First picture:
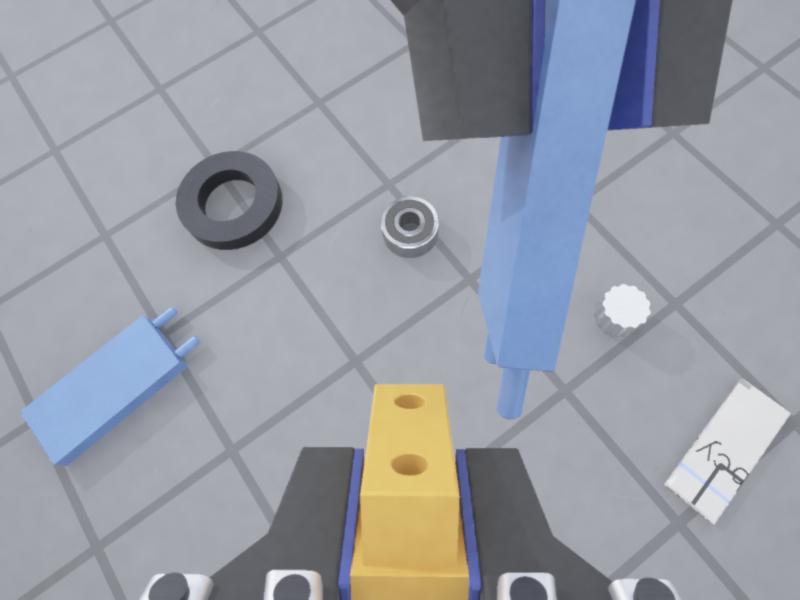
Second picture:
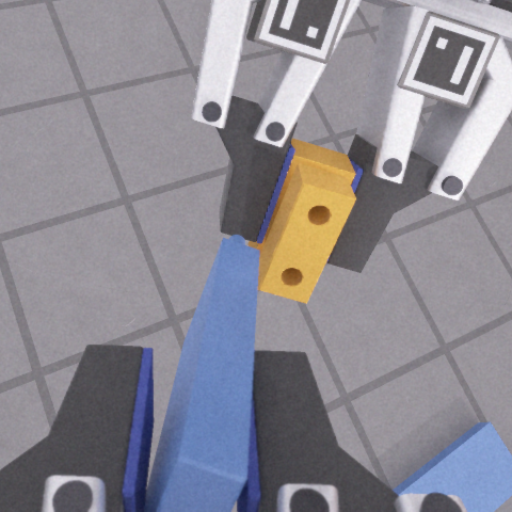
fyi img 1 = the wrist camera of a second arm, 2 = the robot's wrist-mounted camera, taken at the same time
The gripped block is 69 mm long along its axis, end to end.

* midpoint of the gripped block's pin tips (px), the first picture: [500, 385]
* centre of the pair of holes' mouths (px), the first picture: [409, 428]
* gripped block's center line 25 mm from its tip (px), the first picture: [525, 244]
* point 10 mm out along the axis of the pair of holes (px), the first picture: [409, 369]
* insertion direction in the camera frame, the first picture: [0.00, 0.95, 0.32]
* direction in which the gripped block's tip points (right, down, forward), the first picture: [-0.08, 0.92, 0.38]
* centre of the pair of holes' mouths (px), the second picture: [305, 247]
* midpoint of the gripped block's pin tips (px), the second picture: [224, 272]
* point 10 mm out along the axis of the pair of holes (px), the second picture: [309, 271]
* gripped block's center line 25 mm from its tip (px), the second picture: [213, 335]
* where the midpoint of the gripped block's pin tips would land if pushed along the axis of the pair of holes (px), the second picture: [224, 269]
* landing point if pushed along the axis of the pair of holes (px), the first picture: [500, 392]
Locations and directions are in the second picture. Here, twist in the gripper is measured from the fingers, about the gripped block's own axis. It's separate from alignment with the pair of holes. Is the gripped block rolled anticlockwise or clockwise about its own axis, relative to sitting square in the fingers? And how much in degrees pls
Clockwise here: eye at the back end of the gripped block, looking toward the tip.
clockwise, 16°
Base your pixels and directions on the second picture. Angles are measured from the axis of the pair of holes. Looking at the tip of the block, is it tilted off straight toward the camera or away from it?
Away
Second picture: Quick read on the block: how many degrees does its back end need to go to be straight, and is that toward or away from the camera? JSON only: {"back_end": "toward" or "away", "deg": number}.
{"back_end": "away", "deg": 6}
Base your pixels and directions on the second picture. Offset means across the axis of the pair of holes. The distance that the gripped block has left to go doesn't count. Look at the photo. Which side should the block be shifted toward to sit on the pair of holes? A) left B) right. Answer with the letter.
B
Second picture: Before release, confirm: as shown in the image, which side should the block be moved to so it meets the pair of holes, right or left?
Right
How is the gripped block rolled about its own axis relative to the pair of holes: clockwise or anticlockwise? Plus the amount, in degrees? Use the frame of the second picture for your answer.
clockwise, 1°
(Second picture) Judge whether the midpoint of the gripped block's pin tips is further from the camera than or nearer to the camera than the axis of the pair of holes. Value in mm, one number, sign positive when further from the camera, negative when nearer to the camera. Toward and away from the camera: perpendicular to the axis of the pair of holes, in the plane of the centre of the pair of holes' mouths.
5
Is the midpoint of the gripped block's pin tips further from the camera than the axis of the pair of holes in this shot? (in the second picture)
yes
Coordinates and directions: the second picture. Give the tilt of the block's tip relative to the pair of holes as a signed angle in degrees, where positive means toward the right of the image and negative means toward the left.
+3°
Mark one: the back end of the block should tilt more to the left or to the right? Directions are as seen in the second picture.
right
